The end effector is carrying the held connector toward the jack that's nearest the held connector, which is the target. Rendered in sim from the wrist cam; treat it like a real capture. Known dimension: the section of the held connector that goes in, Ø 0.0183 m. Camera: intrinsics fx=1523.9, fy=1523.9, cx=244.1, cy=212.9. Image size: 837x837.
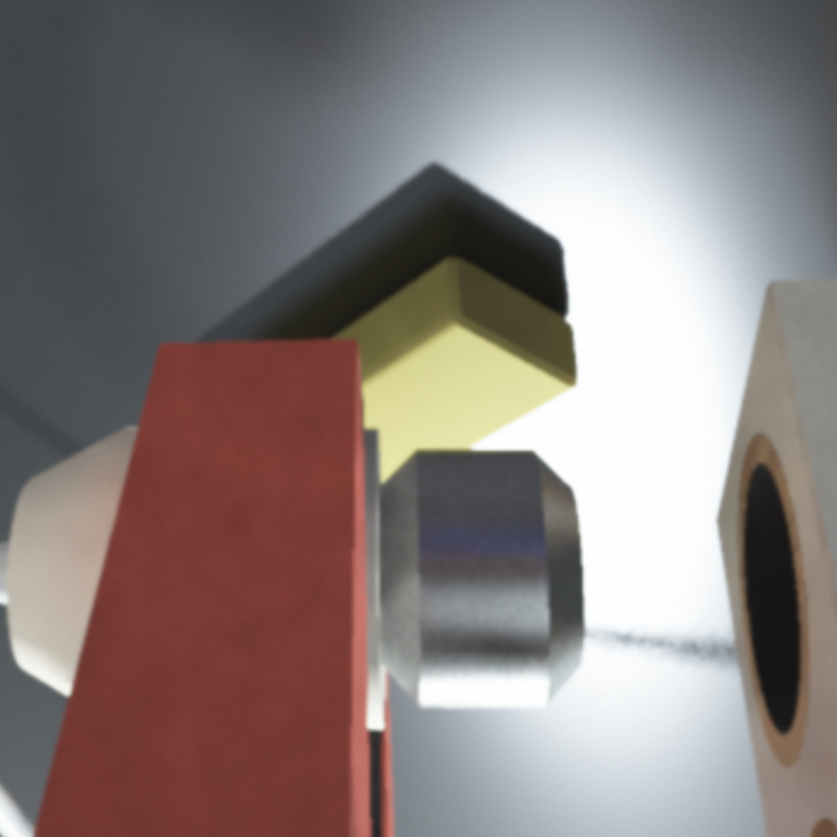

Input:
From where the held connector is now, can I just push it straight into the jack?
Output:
Not yet. Shift the held connector 1.4 mm toward the bottom of the picture and 0.7 mm toward the viewer. Then slide it straight in.
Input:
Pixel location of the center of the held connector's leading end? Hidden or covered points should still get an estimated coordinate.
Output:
(575, 576)
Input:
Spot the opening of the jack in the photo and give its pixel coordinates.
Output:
(770, 596)
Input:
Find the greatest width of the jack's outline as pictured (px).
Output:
273
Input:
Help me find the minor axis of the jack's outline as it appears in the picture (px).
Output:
53
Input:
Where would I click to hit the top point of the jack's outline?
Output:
(759, 462)
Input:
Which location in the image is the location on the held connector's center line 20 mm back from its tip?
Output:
(299, 574)
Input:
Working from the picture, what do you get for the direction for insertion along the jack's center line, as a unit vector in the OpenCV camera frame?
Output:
[0.99, -0.03, -0.13]
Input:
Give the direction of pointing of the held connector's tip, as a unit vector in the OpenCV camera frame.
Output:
[0.99, -0.02, -0.11]
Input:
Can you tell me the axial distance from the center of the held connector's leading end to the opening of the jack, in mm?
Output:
13.4
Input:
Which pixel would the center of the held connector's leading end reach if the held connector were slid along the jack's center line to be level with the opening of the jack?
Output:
(766, 575)
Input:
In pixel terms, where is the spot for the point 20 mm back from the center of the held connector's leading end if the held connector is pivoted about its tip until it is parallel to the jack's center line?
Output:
(299, 577)
